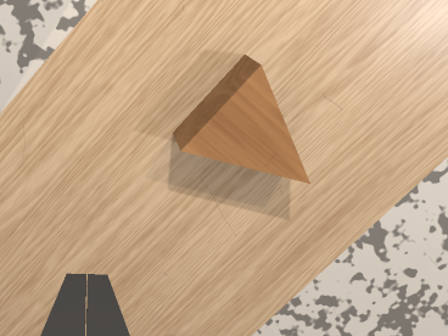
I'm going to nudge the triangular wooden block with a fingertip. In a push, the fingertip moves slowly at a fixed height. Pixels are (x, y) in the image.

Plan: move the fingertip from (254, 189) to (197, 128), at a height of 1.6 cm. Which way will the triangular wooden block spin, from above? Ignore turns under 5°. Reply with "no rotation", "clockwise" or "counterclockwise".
clockwise
